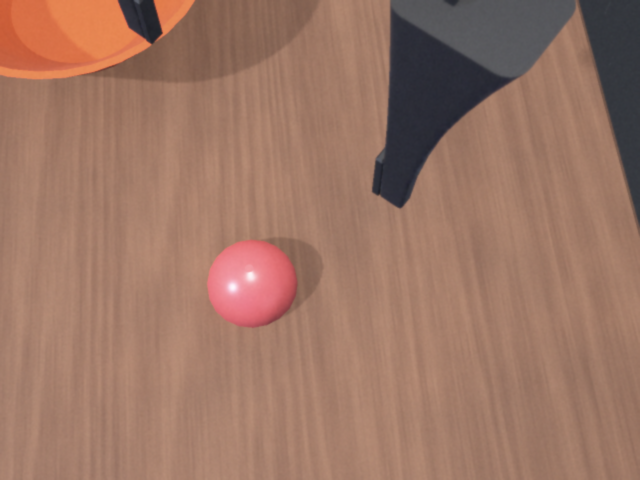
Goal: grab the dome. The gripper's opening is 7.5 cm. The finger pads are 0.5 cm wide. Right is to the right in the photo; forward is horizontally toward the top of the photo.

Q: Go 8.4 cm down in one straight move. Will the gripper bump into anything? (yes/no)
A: no
